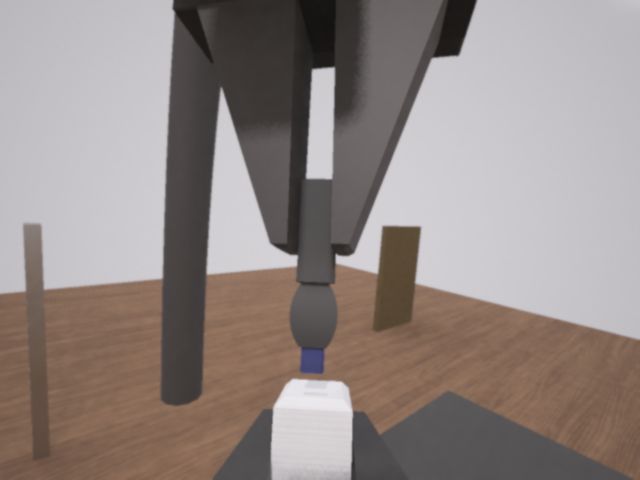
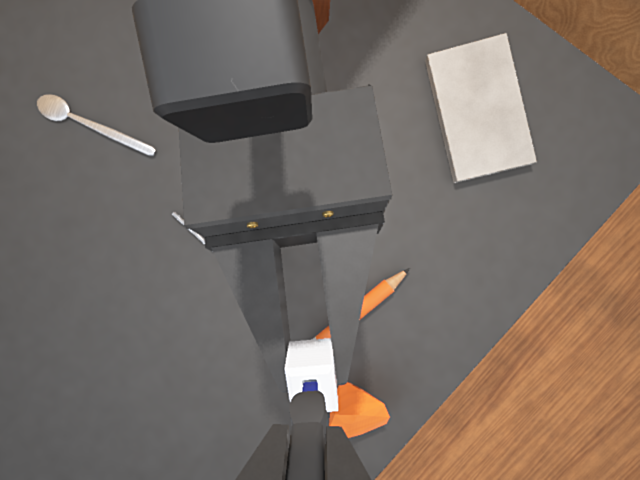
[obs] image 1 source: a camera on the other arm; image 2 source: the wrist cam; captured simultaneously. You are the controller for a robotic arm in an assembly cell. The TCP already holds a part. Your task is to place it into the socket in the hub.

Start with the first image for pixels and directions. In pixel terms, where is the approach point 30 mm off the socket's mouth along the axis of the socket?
(319, 284)
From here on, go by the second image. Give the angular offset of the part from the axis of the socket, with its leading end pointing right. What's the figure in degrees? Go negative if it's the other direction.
0
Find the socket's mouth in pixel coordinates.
(309, 382)
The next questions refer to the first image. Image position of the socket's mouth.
(315, 393)
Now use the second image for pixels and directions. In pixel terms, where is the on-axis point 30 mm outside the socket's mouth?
(306, 443)
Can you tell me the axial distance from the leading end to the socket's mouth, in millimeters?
6 mm
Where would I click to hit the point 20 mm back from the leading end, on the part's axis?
(308, 424)
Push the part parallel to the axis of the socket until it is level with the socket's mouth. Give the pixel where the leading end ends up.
(311, 374)
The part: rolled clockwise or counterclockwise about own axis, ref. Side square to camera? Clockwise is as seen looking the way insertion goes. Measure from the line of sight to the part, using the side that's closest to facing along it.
Counterclockwise
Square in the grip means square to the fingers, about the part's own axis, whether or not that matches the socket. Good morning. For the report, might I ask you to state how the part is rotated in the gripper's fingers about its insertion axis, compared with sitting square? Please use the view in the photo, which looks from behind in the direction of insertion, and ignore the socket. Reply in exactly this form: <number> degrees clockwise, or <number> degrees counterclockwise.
8 degrees counterclockwise
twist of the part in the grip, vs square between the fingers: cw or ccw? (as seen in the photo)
ccw
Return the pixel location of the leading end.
(310, 384)
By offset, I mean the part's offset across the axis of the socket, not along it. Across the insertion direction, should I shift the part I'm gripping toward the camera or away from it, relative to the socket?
I should shift it away from the camera.
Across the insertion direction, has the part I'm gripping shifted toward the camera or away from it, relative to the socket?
It has shifted toward the camera.
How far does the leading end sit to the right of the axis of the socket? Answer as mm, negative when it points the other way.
0
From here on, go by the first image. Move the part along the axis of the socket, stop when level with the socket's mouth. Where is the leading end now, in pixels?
(310, 397)
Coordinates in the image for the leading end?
(311, 372)
